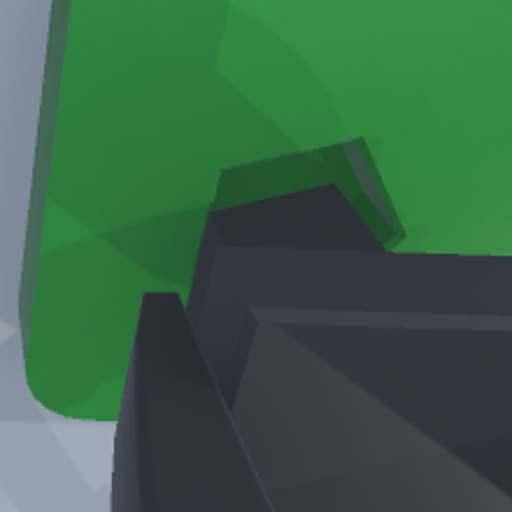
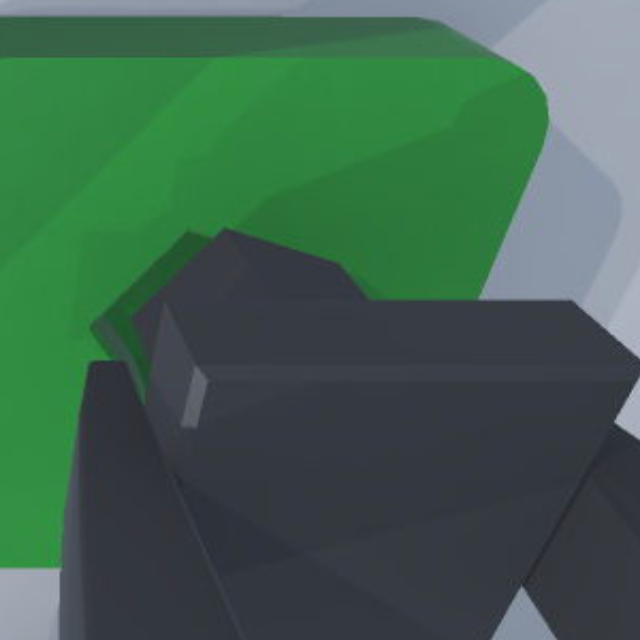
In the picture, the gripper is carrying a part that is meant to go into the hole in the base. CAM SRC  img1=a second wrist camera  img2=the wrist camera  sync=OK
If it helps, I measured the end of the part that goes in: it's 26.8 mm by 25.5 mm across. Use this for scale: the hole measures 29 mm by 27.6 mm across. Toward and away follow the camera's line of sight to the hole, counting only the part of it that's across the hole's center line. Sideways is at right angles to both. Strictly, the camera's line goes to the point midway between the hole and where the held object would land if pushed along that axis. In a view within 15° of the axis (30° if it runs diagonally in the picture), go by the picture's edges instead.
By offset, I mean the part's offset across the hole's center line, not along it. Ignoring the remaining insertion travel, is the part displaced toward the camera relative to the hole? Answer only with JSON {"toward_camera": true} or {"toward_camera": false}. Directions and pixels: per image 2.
{"toward_camera": true}
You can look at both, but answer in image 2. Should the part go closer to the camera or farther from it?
Farther
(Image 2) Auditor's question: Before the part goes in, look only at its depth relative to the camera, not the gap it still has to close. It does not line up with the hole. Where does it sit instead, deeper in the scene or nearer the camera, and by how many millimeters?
Nearer the camera, 1.6 mm
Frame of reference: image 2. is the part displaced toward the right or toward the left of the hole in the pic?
toward the right
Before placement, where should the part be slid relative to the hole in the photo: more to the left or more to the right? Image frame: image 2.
It should be slid more to the left.
